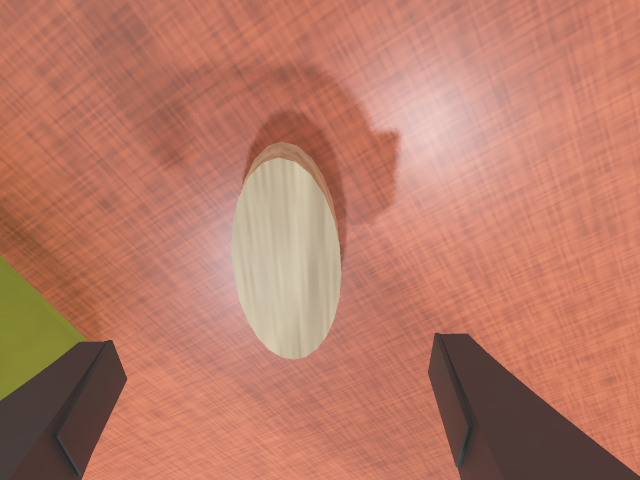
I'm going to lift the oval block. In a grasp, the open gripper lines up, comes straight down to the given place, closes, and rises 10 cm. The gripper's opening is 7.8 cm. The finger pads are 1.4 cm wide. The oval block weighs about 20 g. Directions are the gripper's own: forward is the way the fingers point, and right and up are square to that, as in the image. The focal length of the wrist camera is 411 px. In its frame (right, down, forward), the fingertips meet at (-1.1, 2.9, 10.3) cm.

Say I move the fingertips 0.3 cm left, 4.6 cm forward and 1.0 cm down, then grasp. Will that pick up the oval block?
Yes

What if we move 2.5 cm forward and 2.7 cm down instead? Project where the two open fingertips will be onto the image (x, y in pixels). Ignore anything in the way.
(171, 358) and (403, 353)

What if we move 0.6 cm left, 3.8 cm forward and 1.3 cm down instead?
(158, 301) and (382, 296)

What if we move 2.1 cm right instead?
(203, 357) and (513, 351)
